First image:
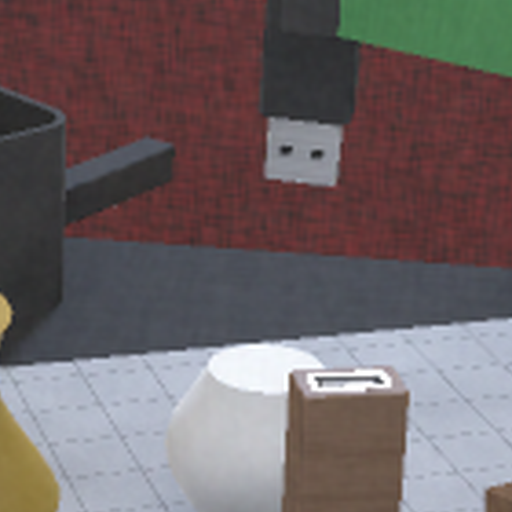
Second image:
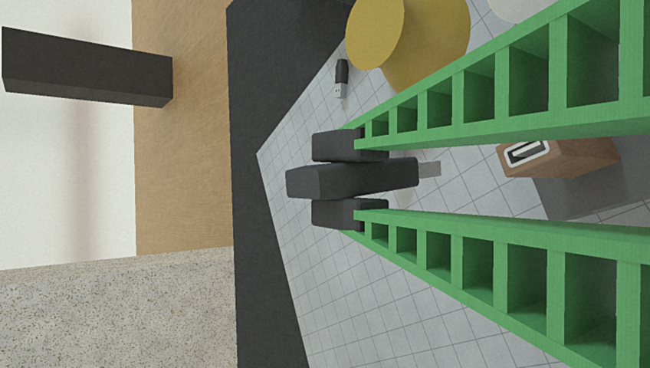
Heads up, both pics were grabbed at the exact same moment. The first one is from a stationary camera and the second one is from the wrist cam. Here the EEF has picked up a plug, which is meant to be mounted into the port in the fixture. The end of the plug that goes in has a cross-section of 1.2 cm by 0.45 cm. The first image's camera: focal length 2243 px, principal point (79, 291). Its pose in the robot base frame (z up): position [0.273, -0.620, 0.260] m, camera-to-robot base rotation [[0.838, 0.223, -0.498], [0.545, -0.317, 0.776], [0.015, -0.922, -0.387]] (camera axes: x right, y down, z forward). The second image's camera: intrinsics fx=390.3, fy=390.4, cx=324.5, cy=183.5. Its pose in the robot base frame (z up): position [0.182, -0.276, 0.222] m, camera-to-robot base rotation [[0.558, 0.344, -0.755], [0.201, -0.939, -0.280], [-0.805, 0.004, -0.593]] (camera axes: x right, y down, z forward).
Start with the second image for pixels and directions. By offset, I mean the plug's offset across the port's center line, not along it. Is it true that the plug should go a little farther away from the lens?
No
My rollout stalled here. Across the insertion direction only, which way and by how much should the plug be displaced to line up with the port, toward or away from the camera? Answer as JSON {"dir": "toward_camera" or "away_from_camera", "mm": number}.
{"dir": "toward_camera", "mm": 9.2}
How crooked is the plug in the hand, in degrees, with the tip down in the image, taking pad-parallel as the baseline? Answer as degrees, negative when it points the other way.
-6
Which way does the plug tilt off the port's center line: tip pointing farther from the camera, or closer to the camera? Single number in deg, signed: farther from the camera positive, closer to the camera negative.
3
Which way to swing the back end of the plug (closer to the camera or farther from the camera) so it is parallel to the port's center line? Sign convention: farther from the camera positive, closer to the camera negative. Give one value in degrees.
3
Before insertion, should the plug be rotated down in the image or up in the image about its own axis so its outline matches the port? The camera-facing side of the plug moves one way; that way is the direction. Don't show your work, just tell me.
up
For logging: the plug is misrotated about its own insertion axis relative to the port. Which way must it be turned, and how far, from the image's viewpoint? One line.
counterclockwise 21 degrees
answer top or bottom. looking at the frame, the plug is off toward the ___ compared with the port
bottom
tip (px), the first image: (301, 177)
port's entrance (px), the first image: (349, 381)
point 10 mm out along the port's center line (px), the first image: (352, 329)
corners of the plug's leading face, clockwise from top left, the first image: (268, 167), (337, 176), (334, 187), (264, 178)
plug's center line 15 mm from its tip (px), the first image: (307, 96)
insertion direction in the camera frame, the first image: [-0.01, 0.92, 0.39]
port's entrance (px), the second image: (525, 150)
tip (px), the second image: (424, 168)
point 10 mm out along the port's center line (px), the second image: (510, 149)
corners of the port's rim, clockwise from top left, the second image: (506, 152), (540, 136), (546, 149), (511, 164)
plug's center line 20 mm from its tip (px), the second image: (376, 174)
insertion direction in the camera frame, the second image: [0.81, 0.00, 0.59]
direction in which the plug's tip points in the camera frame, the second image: [0.78, -0.10, 0.62]
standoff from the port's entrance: 39.9 mm
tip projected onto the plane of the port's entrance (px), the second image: (497, 170)
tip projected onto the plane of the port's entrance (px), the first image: (289, 389)
